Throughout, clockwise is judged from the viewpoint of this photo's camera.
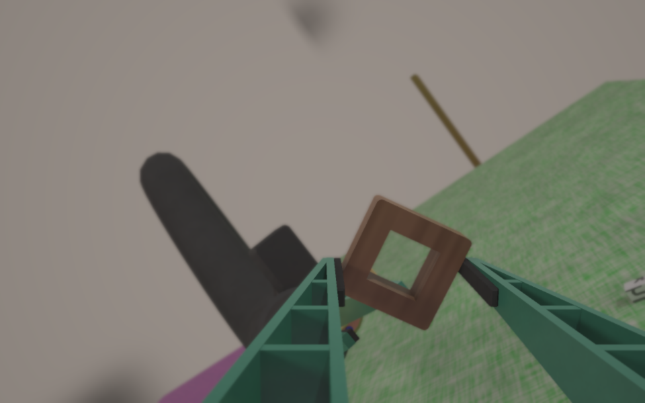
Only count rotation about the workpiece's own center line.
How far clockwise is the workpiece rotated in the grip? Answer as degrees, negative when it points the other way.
25
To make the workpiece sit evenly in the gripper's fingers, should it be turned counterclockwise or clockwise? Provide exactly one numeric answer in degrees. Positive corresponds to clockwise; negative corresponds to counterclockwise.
-25
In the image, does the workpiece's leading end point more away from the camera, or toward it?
Away
